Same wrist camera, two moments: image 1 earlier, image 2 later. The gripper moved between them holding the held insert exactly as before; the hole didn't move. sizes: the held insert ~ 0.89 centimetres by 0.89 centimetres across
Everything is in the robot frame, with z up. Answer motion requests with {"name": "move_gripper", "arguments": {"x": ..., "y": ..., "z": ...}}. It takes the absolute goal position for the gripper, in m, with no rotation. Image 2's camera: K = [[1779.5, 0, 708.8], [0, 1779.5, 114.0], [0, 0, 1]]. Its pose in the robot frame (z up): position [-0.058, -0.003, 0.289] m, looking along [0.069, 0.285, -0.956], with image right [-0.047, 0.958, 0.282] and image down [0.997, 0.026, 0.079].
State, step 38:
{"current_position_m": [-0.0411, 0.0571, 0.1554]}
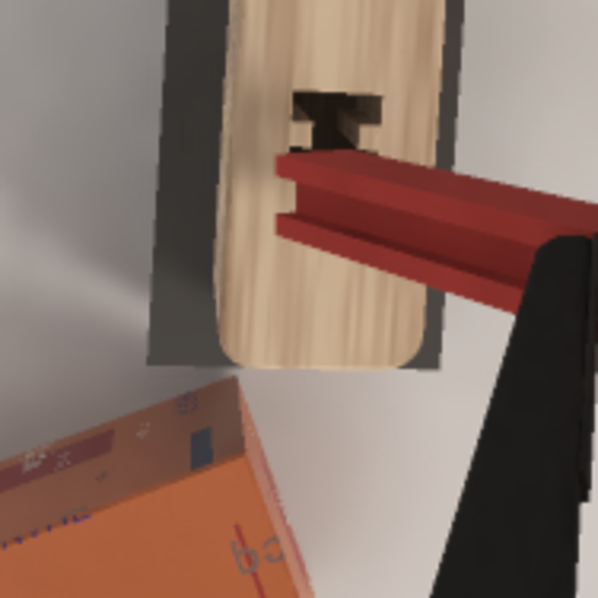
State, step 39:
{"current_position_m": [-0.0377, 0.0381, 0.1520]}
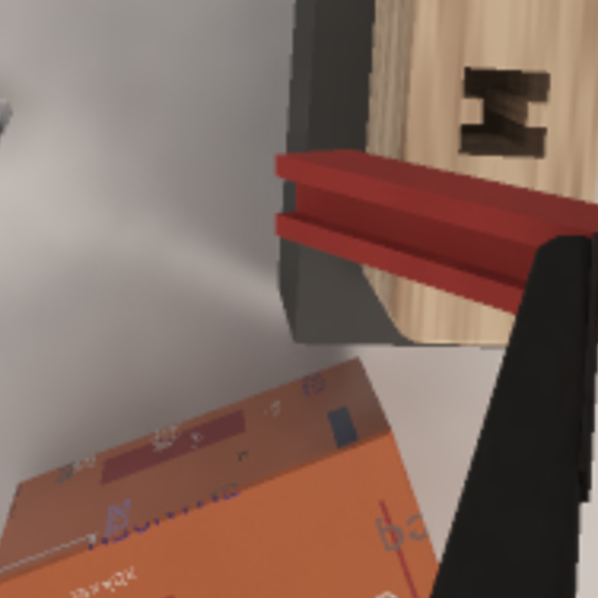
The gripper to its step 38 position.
{"name": "move_gripper", "arguments": {"x": -0.0411, "y": 0.0571, "z": 0.1554}}

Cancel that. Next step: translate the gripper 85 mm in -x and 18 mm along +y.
{"name": "move_gripper", "arguments": {"x": -0.1227, "y": 0.0561, "z": 0.1520}}
